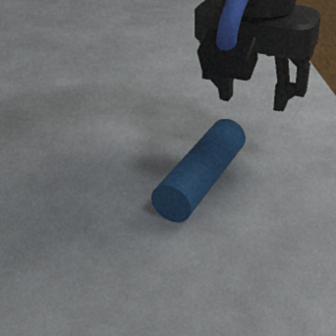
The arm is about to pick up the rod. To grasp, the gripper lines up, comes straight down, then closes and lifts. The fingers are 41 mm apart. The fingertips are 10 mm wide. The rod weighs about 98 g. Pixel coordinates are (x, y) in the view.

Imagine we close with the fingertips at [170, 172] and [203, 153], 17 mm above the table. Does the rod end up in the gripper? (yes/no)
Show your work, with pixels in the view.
Way in: a finger hits the rod at [213, 137].
Answer: no
